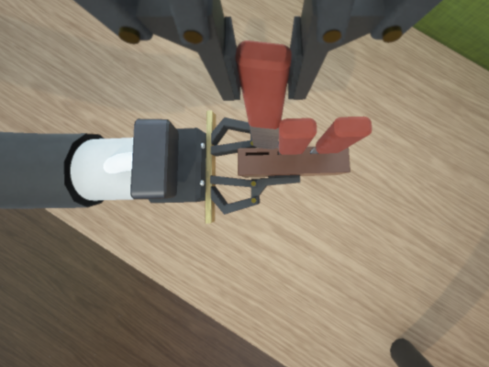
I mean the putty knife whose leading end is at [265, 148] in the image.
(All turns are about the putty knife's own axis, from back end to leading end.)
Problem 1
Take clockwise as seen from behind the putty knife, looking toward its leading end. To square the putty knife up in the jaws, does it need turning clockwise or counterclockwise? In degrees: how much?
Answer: counterclockwise, 8°
